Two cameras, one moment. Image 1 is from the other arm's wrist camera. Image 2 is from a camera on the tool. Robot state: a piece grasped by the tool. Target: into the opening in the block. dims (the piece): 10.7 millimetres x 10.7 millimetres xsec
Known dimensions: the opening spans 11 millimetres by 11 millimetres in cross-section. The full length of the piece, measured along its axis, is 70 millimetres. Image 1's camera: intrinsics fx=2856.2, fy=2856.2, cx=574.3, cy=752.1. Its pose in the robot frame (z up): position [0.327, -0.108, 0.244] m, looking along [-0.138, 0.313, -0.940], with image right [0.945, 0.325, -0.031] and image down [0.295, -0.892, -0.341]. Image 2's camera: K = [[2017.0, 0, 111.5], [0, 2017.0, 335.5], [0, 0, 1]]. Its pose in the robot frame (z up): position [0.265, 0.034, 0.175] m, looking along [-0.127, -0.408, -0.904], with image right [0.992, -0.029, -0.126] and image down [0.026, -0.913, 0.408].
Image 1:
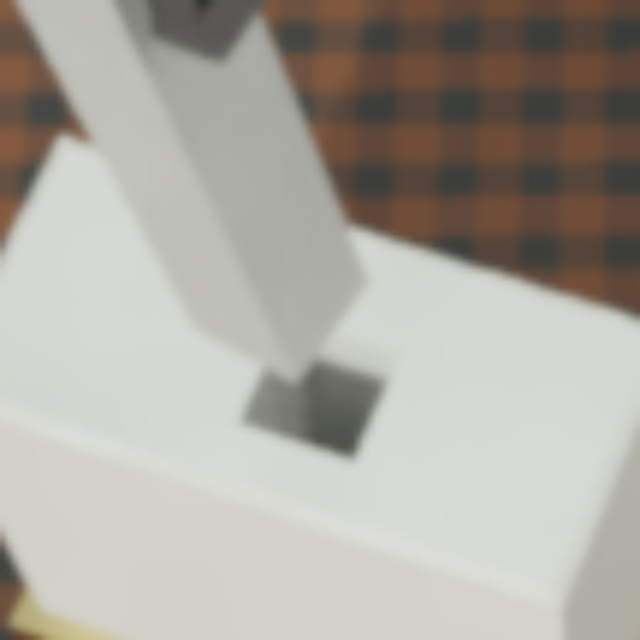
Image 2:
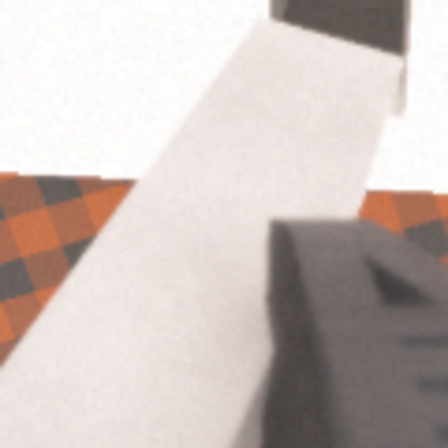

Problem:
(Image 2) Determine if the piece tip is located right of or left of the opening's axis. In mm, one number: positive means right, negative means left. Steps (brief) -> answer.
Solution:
Tip at (313, 105), opening at (338, 48)
Gap along the axis ≈ 13.9 mm
Pushed straight in, it lands at (319, 51)
Its miss has a component of 18.6 px left
Scale that way ≈ 12.95 px/mm
Offset = 18.6 / 12.95 = 1.4 mm
So: -1.4
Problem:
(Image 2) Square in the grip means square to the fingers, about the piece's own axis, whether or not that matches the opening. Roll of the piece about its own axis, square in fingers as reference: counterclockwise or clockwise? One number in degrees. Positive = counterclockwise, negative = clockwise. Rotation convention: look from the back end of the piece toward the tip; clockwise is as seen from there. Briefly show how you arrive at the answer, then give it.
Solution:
Across its tip, its midline runs from (241, 84) to (385, 127)
Square in the fingers, that would run from (239, 100) to (387, 111)
So it's rolled about 12° clockwise
So: -12
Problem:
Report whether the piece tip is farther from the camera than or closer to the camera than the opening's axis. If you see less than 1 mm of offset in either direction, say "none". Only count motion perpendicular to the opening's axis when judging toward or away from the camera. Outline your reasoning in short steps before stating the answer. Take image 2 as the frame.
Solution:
Image 2: tip at (313, 105), opening at (338, 48)
Image 1: tip at (282, 308), opening at (319, 388)
Let g be the gap along the axis, d the offset away from image 2's camera, and s the offset to the right in image 2
s ≈ -1.4 mm
In image 2 it looks 4.2 mm out along the axis: 0.28 g + 0.96 d + 0.02 s = 4.2
In image 1 it looks 7.1 mm out along the axis: 0.47 g - 0.7 d - 0.54 s = 7.1
Solving: g = 14.0 mm, d = 0.3 mm
So: none
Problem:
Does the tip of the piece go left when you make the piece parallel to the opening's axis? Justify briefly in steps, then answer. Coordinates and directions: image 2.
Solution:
Tip at (313, 105)
50 mm back along its center line: (146, 406)
If it were straight, that would be at (276, 416)
The difference has a component of 130.9 px left
At about 20.32 px/mm, that's 130.9 / 20.32 = 6.4 mm
Its back end leans asin(6.4 / 50) = 7° that way, so its tip points right
So: Yes
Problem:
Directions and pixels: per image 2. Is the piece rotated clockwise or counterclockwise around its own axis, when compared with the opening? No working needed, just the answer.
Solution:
Clockwise
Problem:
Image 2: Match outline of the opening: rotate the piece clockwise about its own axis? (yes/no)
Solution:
No
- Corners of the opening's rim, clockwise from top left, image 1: (285, 317), (401, 355), (354, 462), (237, 423)
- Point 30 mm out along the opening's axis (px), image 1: (275, 209)
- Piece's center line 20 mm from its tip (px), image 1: (218, 171)
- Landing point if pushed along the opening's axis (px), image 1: (303, 386)
